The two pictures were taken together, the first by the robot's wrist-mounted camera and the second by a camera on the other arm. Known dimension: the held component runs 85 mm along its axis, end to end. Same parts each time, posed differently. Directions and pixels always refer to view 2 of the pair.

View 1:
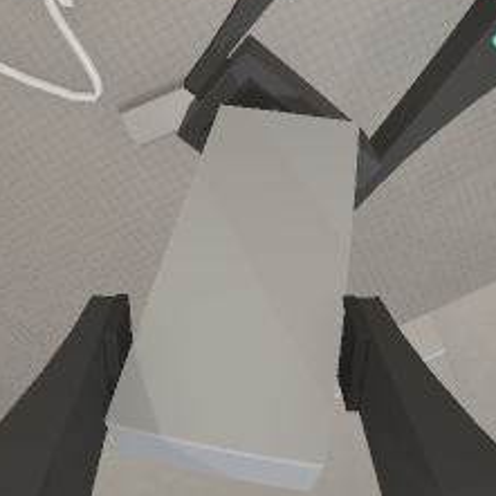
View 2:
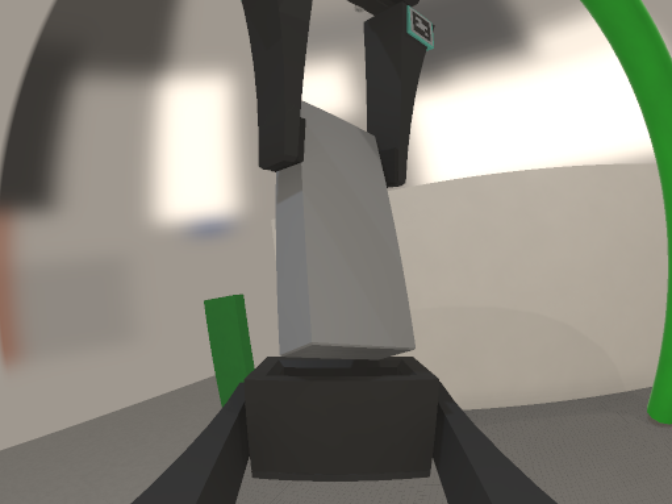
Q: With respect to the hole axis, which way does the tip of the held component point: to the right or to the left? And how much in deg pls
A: 6° right

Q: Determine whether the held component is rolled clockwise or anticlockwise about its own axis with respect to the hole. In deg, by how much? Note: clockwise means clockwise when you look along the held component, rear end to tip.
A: 37° anticlockwise

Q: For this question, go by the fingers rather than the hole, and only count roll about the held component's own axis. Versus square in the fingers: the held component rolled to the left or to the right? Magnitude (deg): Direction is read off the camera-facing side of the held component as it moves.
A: 1° right

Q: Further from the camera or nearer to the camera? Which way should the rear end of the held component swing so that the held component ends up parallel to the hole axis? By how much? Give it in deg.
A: 21° nearer

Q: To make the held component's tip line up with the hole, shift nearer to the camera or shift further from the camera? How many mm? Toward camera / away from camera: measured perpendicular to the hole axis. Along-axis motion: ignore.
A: 5.5 mm further

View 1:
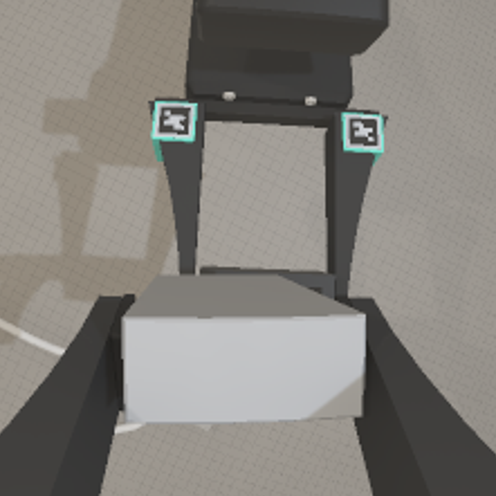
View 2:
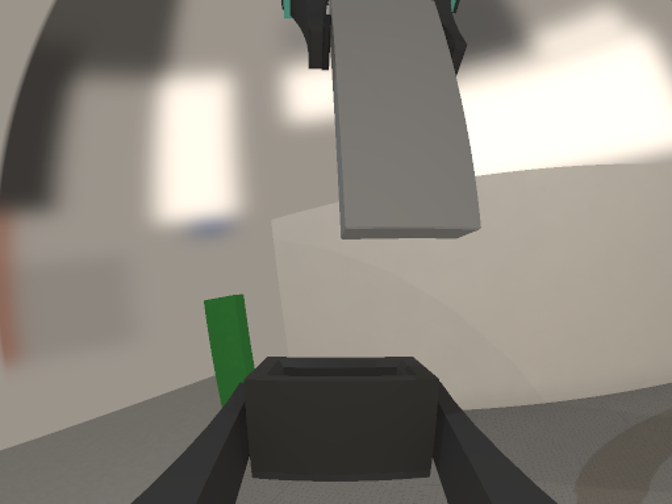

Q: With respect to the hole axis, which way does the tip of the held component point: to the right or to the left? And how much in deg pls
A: 3° right

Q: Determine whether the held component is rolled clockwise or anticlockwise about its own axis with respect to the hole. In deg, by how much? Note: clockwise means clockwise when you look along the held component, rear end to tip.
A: 3° anticlockwise

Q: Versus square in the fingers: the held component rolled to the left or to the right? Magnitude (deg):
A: 0°

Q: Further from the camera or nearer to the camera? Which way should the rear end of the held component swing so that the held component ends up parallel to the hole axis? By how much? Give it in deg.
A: 0°

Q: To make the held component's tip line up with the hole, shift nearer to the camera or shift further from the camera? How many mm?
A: 5.3 mm further

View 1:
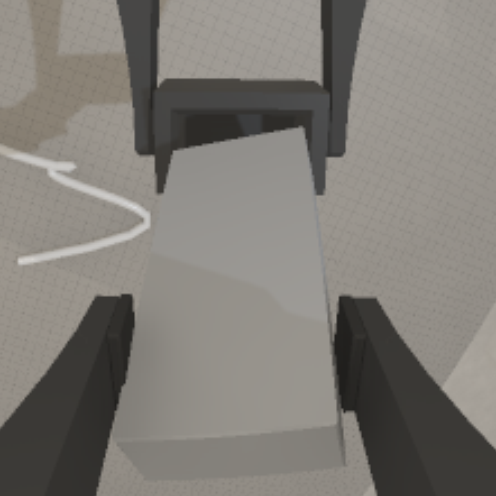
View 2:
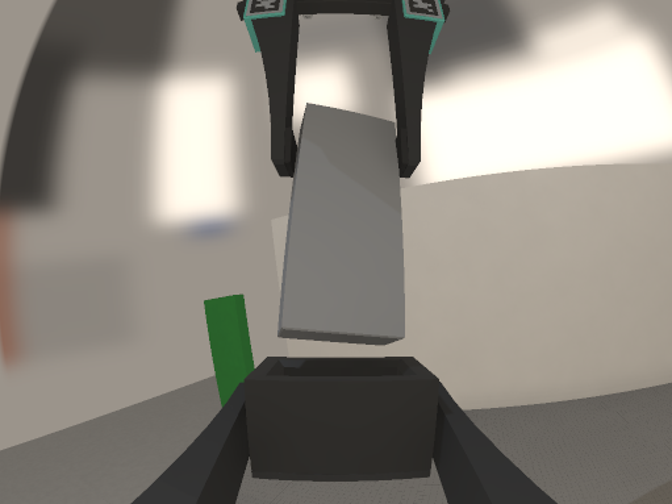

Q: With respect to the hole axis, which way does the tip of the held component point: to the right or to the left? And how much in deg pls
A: 2° left

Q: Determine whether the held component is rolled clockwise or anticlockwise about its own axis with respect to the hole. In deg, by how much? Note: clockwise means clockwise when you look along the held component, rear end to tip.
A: 14° anticlockwise

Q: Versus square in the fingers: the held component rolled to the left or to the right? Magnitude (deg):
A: 14° right

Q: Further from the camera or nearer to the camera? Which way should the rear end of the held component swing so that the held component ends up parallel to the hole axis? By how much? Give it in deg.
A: 17° nearer

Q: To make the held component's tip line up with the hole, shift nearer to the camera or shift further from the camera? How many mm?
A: 2.9 mm nearer

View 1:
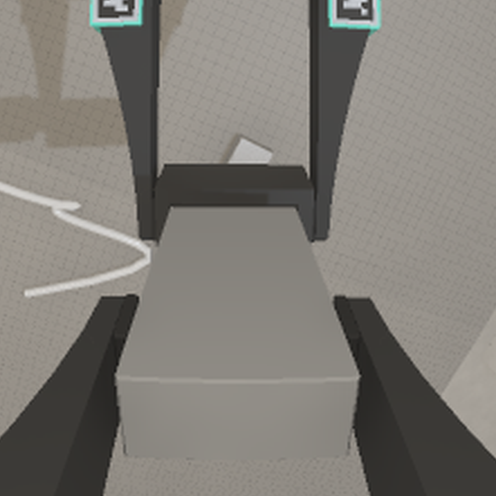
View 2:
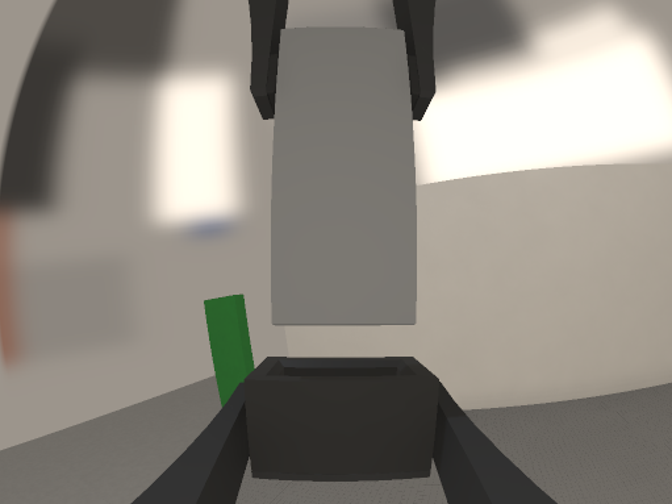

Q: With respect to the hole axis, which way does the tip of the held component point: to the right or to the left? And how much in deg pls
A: 0°

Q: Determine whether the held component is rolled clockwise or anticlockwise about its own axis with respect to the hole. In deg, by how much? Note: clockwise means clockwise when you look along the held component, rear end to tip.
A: 0°

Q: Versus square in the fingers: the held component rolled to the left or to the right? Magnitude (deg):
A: 0°

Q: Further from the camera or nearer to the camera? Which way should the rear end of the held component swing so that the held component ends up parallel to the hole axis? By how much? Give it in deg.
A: 3° further

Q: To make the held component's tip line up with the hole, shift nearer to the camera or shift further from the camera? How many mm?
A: 6.3 mm further

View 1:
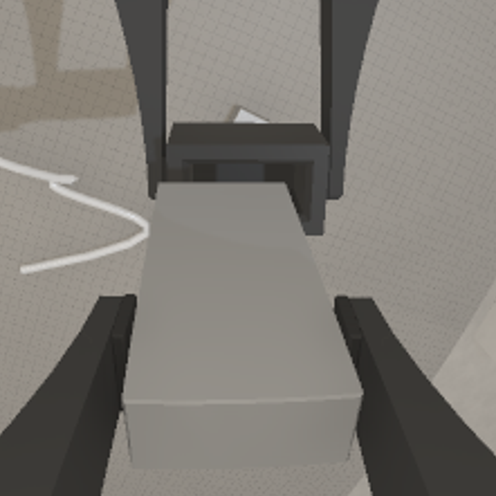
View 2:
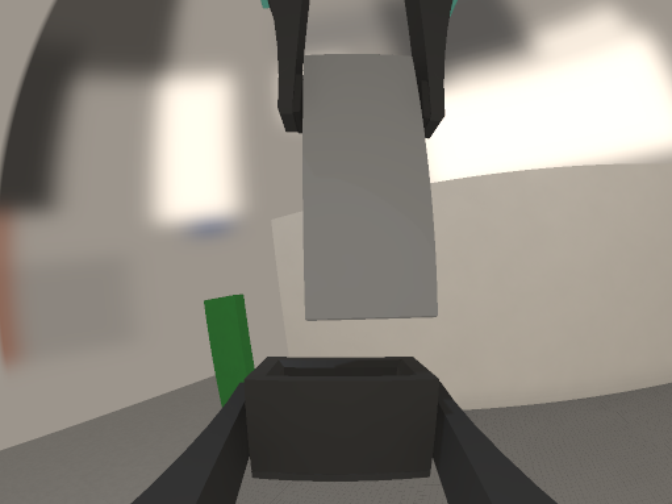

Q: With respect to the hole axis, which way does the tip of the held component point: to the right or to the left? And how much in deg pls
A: 2° right

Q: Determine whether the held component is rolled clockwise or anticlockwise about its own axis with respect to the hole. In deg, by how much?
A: 1° clockwise

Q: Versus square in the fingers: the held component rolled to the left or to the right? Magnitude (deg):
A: 1° left

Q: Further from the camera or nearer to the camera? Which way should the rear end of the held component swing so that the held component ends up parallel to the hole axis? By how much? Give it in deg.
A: 2° nearer

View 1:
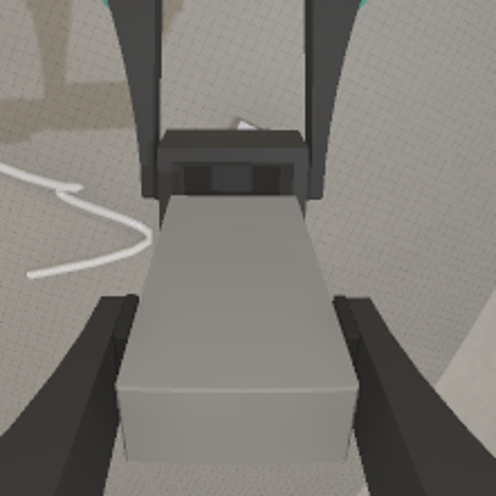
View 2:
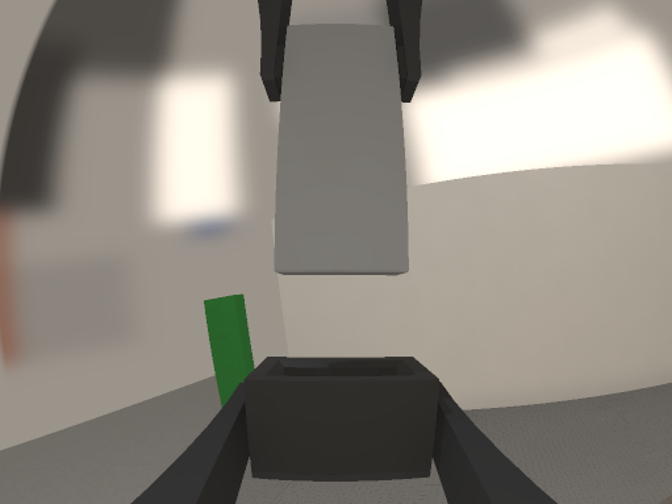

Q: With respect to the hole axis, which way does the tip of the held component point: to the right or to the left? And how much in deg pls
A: 0°

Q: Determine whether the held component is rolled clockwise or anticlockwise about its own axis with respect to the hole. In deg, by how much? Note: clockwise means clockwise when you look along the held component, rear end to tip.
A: 0°

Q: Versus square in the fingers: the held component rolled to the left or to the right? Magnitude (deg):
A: 0°

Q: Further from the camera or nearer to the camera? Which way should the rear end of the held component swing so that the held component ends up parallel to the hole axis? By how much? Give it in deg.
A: 0°

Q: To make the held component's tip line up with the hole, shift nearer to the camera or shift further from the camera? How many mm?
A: 0.0 mm
